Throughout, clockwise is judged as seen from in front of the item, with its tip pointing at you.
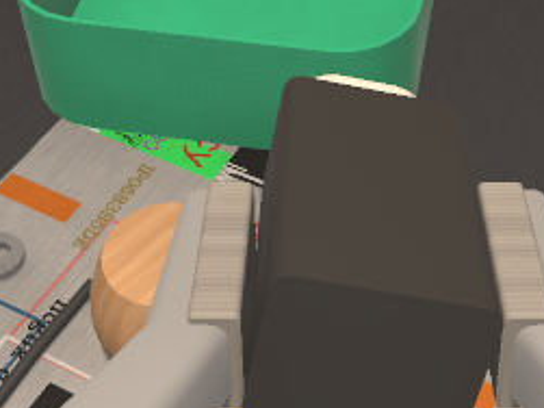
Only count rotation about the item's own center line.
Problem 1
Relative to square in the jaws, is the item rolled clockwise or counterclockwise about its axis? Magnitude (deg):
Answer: 12 deg counterclockwise

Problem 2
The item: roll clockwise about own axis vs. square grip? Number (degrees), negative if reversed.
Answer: -12
